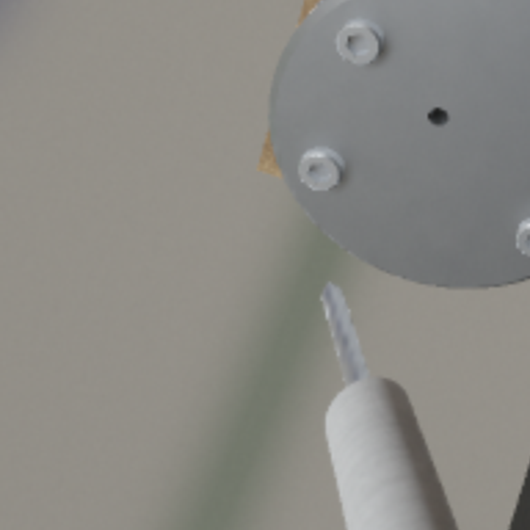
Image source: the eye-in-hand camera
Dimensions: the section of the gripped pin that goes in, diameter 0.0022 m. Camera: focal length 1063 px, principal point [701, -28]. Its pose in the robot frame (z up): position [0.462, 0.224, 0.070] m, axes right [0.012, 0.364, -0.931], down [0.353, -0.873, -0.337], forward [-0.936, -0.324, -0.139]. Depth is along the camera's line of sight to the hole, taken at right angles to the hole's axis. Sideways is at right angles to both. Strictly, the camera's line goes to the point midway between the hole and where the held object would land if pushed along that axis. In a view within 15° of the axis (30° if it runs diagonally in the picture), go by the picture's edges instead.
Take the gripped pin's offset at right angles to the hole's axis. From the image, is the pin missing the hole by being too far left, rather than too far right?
Yes
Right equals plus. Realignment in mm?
3.3 mm
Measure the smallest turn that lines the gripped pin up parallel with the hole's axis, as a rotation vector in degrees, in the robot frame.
[0, -19, -20]
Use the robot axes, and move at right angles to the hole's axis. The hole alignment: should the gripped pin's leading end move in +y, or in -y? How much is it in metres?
-y, 0.0035 m
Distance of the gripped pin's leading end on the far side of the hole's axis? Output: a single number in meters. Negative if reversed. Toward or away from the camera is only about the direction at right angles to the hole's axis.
-0.0031
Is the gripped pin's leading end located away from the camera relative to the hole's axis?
no
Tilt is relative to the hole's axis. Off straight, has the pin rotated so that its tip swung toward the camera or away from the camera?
Away from the camera
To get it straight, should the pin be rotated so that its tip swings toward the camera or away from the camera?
Toward the camera
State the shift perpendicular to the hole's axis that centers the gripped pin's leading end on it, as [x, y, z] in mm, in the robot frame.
[0.0, -3.5, -3.0]
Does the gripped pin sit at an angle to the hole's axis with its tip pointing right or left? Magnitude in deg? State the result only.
left, 16 degrees
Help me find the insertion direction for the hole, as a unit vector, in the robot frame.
[-1.00, 0.00, 0.00]
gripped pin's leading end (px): [328, 283]
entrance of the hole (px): [438, 117]
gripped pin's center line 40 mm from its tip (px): [390, 488]
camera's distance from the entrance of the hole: 16.7 cm
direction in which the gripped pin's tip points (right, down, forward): [-0.43, -0.13, 0.89]
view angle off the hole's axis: 31 degrees
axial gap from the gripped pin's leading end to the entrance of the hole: 0.0459 m
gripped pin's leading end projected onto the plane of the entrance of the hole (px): [425, 91]
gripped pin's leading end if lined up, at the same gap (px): [347, 315]
